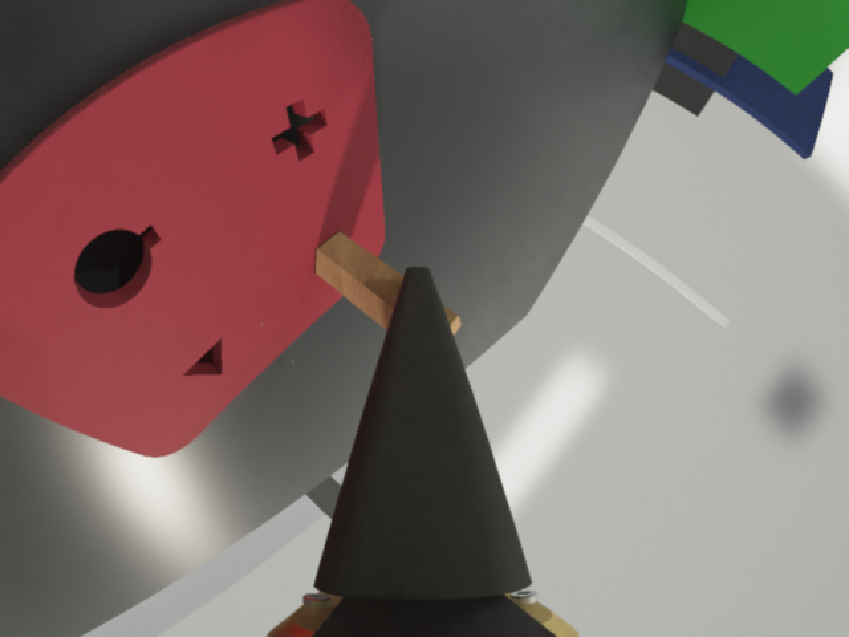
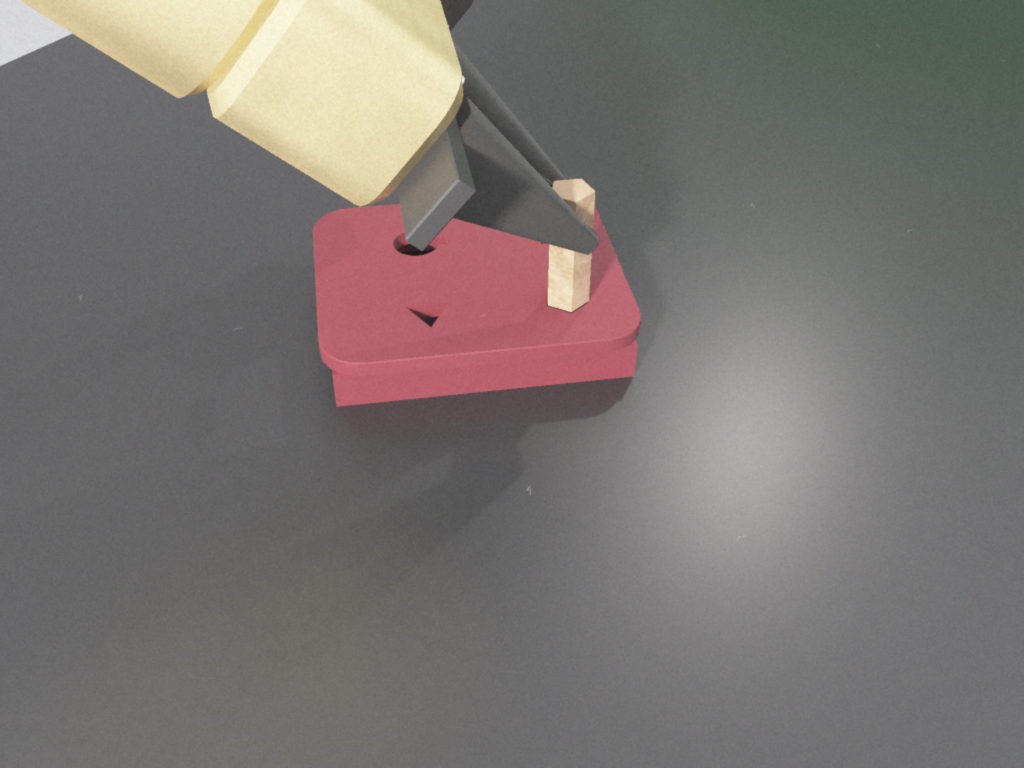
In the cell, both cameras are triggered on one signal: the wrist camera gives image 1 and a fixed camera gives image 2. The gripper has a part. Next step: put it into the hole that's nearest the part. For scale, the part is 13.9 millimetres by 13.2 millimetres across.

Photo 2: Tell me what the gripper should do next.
It's lined up and straight, so push it straight in.
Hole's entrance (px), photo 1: (331, 253)
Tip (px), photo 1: (331, 253)
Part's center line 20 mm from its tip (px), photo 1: (381, 290)
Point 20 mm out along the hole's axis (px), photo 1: (381, 289)
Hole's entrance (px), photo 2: (566, 299)
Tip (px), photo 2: (566, 298)
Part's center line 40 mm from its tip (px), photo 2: (571, 194)
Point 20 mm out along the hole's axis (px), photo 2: (569, 249)
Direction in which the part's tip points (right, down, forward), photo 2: [0.00, 0.75, 0.66]
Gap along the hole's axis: 0.2 mm
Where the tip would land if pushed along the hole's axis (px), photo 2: (566, 299)
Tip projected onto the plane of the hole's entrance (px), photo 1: (331, 253)
